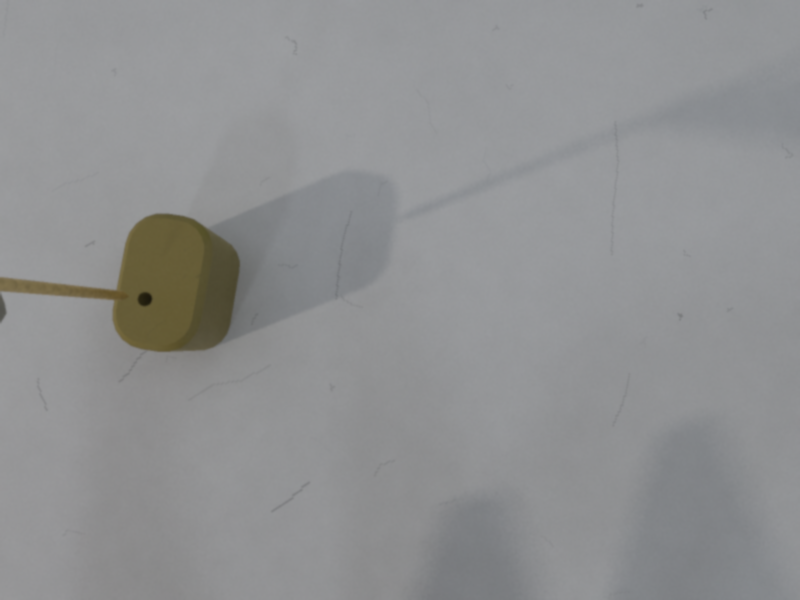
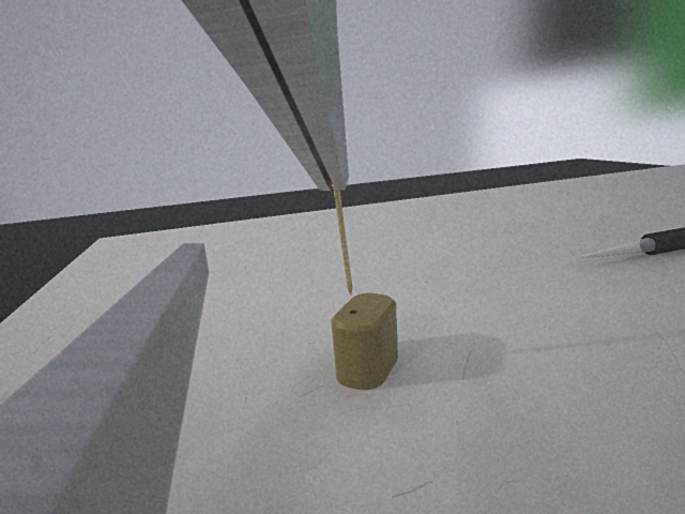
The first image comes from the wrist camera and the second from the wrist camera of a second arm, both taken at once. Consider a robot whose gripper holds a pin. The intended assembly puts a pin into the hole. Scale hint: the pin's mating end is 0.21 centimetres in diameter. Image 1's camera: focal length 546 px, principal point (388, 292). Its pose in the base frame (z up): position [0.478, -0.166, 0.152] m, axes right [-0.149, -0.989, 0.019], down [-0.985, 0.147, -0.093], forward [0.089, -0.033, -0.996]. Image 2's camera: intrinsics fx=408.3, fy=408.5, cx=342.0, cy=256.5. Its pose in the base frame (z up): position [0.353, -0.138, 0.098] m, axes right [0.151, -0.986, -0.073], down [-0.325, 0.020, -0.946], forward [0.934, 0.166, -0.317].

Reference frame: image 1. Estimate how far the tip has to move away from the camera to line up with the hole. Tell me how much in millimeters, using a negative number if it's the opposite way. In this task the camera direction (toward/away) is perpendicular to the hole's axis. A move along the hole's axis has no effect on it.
-0.6
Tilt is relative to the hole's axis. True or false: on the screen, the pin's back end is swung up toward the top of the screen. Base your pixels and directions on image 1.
False
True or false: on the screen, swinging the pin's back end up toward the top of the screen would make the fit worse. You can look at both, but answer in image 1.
False
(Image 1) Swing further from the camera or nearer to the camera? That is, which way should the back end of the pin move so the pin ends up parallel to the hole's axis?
nearer
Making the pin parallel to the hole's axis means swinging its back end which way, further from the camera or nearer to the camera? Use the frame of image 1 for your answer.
nearer
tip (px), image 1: (128, 296)
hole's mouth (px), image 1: (144, 299)
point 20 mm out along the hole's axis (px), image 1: (100, 290)
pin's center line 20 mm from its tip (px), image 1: (71, 291)
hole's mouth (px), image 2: (353, 311)
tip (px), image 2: (350, 295)
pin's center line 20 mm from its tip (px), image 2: (344, 246)
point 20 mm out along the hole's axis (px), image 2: (350, 263)
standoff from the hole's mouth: 7.1 mm
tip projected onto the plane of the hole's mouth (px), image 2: (352, 311)
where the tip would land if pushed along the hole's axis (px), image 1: (142, 299)
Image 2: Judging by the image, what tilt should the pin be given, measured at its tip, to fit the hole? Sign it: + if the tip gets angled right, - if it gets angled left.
-3°
